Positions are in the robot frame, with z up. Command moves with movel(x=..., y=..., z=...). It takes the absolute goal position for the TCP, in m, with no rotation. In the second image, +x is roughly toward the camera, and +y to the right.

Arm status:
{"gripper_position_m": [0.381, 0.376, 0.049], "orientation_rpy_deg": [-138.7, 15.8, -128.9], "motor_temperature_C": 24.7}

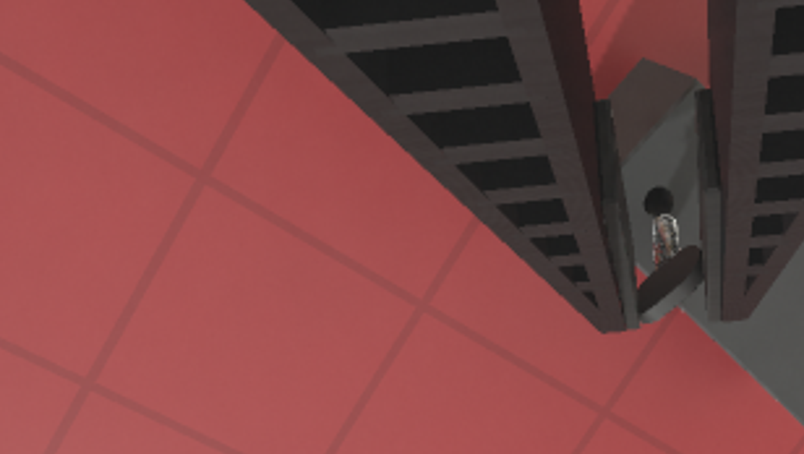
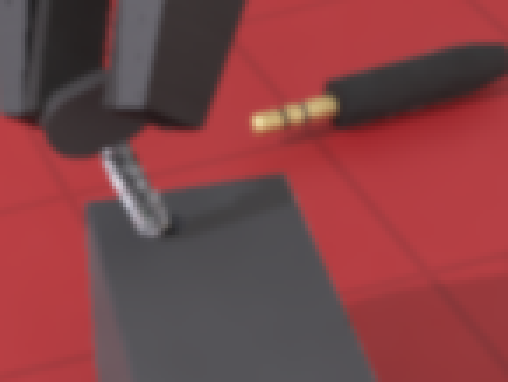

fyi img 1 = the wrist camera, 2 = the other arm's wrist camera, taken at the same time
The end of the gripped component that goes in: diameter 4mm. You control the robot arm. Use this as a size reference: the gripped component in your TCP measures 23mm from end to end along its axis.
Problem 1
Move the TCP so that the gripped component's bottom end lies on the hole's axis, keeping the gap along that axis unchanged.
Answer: movel(x=0.378, y=0.378, z=0.049)
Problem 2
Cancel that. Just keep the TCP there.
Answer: movel(x=0.381, y=0.376, z=0.049)
